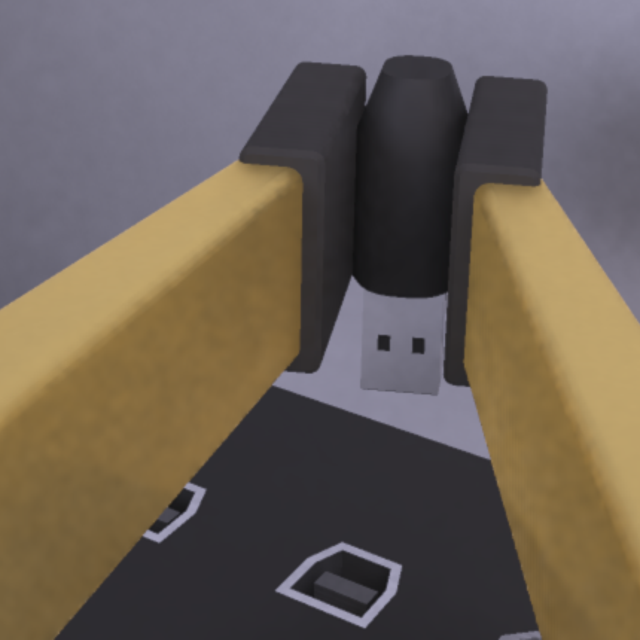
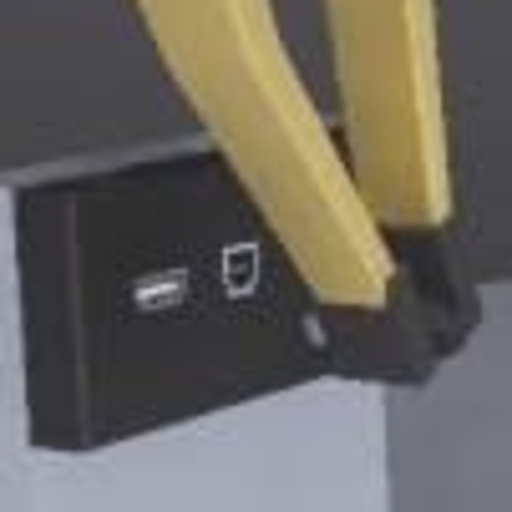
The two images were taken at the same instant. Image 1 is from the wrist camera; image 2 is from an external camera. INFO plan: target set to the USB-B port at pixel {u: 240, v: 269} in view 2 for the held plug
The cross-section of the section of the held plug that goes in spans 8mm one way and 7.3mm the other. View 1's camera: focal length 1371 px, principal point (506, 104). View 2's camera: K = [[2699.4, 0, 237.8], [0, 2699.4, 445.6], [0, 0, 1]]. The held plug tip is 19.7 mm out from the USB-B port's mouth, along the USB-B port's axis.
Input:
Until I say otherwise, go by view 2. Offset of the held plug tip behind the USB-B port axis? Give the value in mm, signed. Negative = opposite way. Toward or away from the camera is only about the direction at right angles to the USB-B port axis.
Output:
1.7
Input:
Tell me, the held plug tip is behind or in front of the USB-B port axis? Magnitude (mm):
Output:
1.7 mm behind
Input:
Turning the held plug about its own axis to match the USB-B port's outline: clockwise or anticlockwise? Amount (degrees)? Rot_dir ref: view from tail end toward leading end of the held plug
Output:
23° clockwise
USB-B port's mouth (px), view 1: (346, 581)
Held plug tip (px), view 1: (403, 375)
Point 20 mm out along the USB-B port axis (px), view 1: (351, 414)
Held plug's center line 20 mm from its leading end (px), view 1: (411, 200)
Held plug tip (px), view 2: (317, 322)
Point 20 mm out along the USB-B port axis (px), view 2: (317, 275)
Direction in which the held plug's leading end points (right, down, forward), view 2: [-0.78, -0.10, 0.61]
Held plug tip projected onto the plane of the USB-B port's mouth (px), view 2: (241, 315)
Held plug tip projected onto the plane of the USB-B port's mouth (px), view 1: (396, 532)
